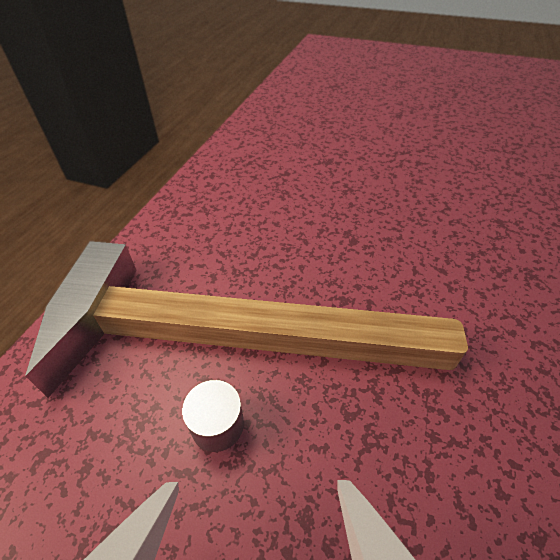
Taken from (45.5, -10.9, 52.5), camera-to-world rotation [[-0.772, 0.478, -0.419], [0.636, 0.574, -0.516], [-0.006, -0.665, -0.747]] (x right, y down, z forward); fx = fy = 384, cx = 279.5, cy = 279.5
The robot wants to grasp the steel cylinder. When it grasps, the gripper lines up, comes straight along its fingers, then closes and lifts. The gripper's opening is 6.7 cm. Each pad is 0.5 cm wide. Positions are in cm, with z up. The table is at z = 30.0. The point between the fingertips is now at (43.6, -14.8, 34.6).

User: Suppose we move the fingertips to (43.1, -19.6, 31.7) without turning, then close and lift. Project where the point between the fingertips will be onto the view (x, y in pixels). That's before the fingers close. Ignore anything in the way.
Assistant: (214, 420)

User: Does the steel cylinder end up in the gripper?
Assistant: Yes.
